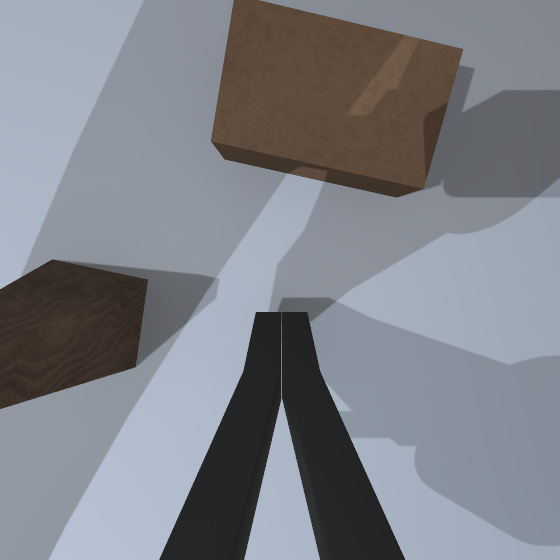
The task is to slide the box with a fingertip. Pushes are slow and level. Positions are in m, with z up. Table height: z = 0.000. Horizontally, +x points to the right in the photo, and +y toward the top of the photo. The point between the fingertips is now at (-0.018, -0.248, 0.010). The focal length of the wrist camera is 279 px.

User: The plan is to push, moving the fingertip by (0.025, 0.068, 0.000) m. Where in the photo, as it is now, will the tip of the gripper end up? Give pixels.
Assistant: (351, 142)

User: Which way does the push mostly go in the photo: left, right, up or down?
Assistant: up

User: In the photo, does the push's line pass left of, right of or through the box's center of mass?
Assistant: Right of it

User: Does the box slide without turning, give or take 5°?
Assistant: No
